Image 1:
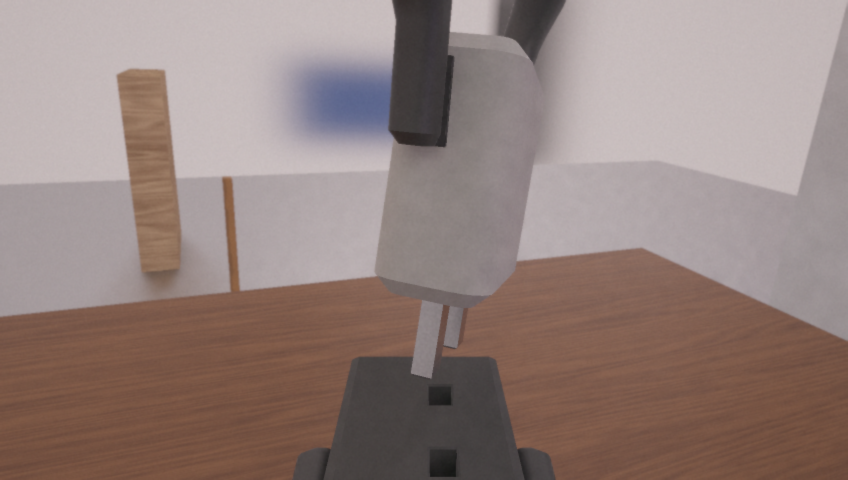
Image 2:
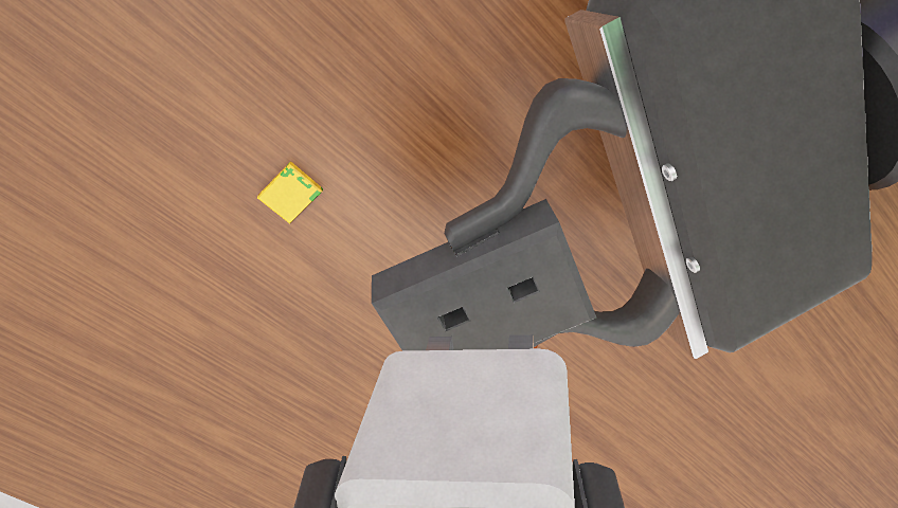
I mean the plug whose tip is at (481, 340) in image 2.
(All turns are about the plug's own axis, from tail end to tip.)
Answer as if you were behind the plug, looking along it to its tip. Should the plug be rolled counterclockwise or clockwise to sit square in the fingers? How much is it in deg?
Clockwise, 7°
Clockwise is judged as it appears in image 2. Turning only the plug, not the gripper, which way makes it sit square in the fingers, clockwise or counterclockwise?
Clockwise
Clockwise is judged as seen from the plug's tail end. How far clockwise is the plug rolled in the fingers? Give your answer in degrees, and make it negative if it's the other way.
-7
